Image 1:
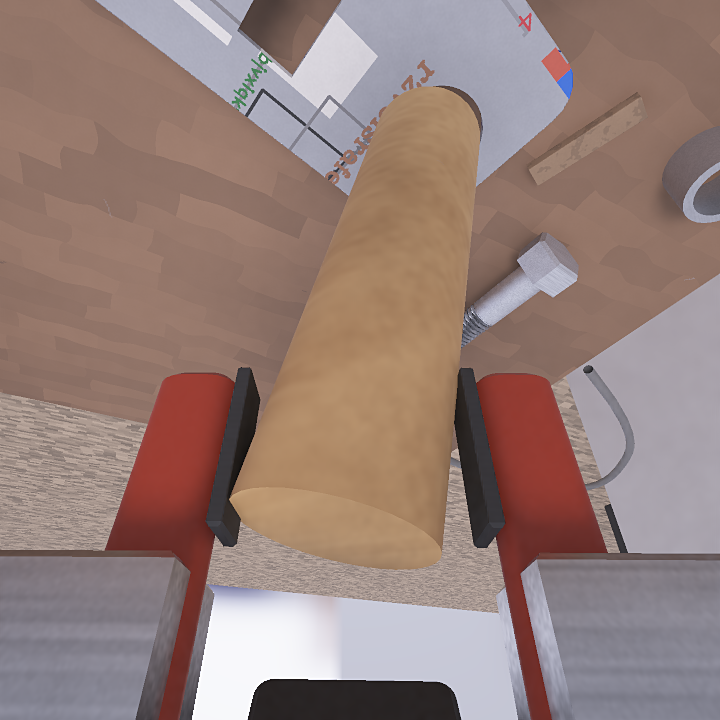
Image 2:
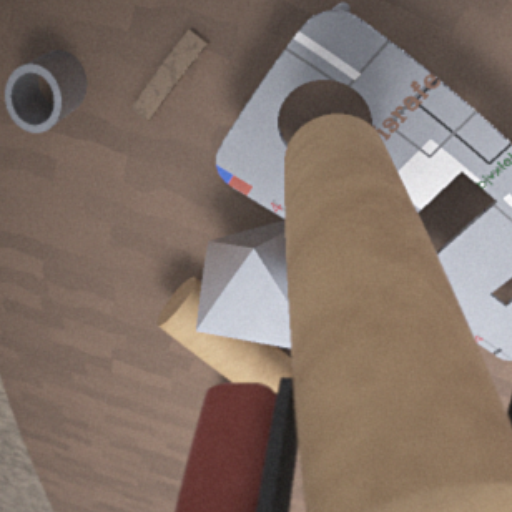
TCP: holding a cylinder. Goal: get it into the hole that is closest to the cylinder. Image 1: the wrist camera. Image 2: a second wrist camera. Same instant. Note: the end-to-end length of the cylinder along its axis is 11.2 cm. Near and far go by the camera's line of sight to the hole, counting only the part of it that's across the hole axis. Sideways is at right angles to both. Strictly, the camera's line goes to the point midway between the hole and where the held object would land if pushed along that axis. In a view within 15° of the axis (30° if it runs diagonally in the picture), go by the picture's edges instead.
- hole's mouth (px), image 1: [434, 137]
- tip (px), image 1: [426, 143]
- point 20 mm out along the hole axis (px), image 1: [441, 170]
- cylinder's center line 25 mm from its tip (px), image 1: [414, 191]
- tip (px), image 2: [335, 161]
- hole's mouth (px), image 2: [324, 124]
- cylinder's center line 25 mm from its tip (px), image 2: [344, 200]
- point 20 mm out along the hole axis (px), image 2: [314, 147]
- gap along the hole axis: 16.6 mm
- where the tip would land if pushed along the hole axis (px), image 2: [341, 140]
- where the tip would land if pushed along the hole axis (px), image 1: [420, 117]
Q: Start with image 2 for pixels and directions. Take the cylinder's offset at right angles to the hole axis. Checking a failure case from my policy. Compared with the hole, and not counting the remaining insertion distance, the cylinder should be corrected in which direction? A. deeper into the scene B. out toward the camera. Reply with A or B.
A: B
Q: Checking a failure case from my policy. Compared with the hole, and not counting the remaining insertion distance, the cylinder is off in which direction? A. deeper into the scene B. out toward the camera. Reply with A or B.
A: A
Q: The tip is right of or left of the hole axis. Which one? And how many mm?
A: 7.0 mm right
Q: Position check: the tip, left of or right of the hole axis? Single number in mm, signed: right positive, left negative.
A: 7.0
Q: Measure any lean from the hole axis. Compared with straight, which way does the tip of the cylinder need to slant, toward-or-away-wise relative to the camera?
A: Toward the camera
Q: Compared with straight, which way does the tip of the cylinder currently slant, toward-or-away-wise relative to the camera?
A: Away from the camera
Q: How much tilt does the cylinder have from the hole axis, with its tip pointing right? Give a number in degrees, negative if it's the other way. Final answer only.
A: -11
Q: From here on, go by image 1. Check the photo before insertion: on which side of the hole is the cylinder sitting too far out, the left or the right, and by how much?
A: The left, 2.8 mm
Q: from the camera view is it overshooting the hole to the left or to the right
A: to the left
